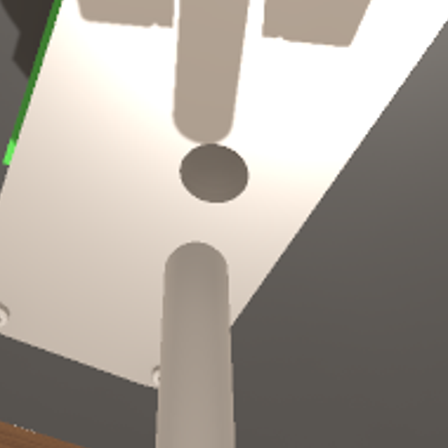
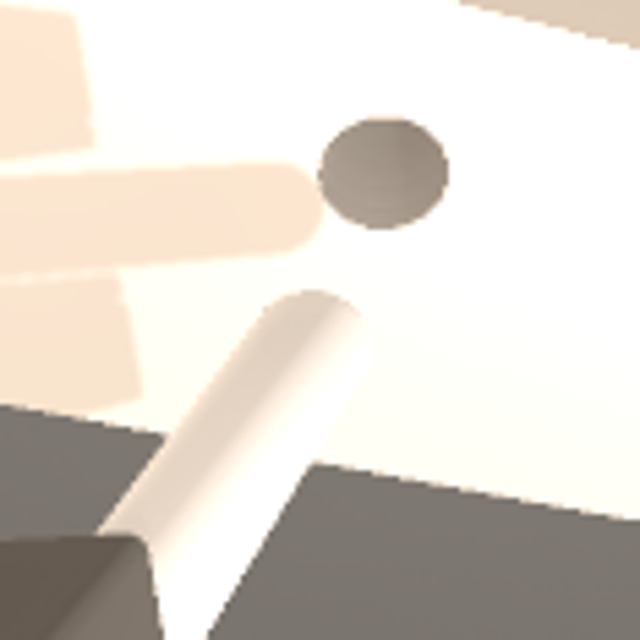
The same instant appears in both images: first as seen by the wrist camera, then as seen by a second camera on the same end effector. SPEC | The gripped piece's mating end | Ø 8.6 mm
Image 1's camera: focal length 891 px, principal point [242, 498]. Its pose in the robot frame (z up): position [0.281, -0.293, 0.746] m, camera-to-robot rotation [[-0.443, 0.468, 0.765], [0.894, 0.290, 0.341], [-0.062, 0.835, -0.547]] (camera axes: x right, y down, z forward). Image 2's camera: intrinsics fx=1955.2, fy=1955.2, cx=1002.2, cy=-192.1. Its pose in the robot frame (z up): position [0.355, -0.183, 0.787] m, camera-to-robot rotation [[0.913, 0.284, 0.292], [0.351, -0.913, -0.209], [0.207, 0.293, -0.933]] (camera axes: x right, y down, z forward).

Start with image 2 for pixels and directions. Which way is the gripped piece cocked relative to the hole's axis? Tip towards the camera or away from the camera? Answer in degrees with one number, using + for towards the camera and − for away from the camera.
-1

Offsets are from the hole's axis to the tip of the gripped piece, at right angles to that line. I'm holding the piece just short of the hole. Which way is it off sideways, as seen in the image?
Left.

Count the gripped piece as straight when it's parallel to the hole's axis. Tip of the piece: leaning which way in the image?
Right

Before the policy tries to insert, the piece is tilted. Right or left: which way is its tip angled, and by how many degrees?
Right, 12 degrees

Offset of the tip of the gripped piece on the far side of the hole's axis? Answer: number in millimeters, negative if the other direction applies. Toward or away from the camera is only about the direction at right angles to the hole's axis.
1.5

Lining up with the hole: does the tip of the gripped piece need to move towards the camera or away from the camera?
Towards

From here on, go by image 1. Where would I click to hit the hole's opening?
[214, 174]

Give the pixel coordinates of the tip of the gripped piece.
[196, 267]

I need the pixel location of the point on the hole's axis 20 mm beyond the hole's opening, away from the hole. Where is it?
[203, 264]

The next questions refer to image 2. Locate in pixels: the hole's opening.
[384, 173]

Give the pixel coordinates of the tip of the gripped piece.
[316, 338]

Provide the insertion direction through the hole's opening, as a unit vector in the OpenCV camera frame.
[-0.21, -0.29, 0.93]

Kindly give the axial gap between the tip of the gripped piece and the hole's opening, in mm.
23.8

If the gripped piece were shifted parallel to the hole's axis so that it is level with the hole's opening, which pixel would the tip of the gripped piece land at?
[350, 184]

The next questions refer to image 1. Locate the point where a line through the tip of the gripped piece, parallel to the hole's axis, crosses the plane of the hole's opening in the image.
[210, 158]
